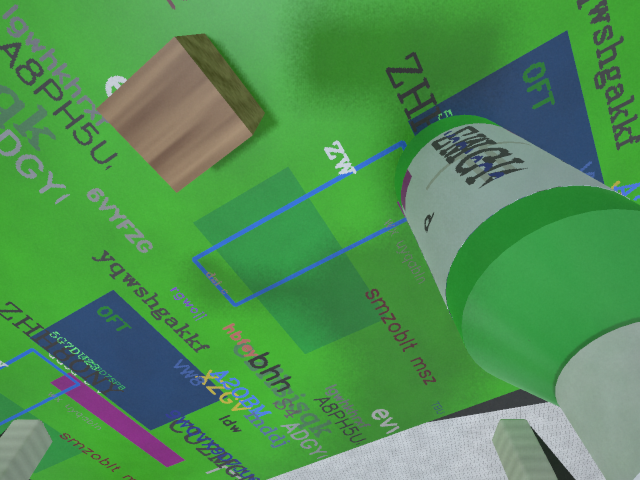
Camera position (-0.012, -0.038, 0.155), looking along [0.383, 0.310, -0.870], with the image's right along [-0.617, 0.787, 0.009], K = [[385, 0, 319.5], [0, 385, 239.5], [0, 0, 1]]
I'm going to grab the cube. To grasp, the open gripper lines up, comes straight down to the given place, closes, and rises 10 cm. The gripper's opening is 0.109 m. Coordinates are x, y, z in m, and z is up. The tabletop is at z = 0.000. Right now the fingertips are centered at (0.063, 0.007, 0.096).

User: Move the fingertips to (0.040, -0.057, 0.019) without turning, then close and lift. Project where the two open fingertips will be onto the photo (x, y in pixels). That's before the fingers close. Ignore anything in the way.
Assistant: (22, 120) and (338, 123)

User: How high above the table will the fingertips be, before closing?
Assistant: 0.019 m

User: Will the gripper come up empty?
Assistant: No.
